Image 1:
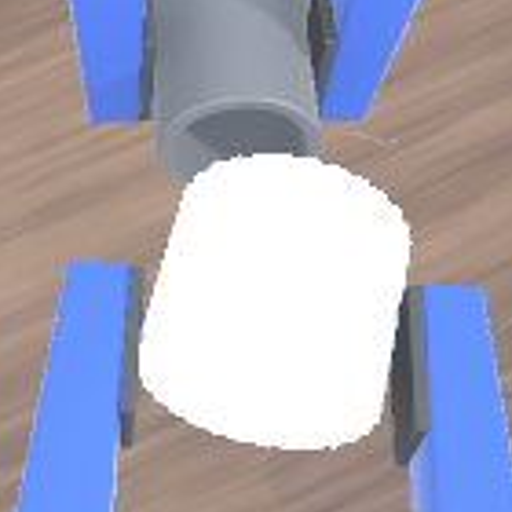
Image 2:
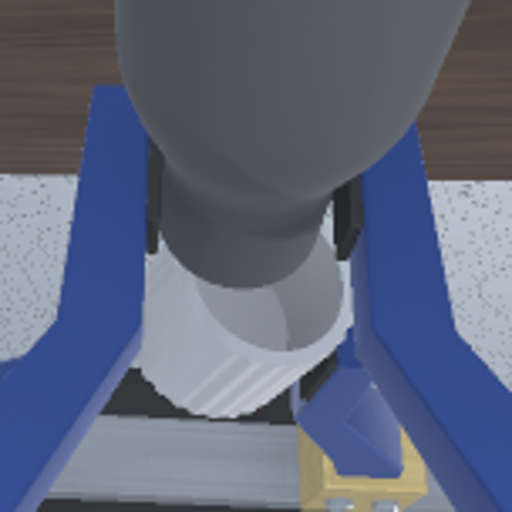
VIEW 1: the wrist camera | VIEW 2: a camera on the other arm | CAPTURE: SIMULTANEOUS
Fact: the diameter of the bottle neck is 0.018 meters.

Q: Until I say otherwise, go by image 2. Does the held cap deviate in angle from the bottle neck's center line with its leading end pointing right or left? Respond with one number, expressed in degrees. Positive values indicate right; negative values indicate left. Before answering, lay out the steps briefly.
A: Leading end at [268, 271]
10 mm back along its center line: [236, 303]
If it were straight, that would be at [259, 303]
The difference has a component of 22.4 px left
At about 7.96 px/mm, that's 22.4 / 7.96 = 2.8 mm
Its rear end leans asin(2.8 / 10) = 16° that way, so its leading end points right
=> 16

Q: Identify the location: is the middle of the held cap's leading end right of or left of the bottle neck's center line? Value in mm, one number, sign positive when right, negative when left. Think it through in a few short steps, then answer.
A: Leading end at [268, 271], bottle neck at [238, 215]
Gap along the axis ≈ 11.3 mm
Pushed straight on, it lands at [280, 231]
Its miss has a component of 44.4 px right
Scale that way ≈ 9.06 px/mm
Offset = 44.4 / 9.06 = 4.9 mm
=> 4.9

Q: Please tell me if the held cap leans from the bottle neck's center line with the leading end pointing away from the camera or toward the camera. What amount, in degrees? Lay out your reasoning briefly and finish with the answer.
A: Leading end at [268, 271]
10 mm back along its center line: [236, 303]
If it were straight, that would be at [259, 303]
The difference has a component of 7.7 px toward the camera
At about 7.38 px/mm, that's 7.7 / 7.38 = 1.0 mm
Its rear end leans asin(1.0 / 10) = 6° that way, so its leading end points away from the camera
=> Away, 6 degrees

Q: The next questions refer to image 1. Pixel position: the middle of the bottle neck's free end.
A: [239, 150]

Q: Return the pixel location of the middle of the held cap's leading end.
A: [294, 228]

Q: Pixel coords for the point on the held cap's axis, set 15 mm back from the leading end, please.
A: [264, 353]

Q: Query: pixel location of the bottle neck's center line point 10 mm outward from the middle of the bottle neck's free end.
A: [246, 228]

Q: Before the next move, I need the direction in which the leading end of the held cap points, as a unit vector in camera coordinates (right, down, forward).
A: [0.24, -0.81, 0.54]

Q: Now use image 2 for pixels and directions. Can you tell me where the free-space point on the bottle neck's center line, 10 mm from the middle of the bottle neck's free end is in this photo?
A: [230, 252]

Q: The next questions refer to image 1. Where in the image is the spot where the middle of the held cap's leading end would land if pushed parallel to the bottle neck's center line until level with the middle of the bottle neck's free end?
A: [283, 139]
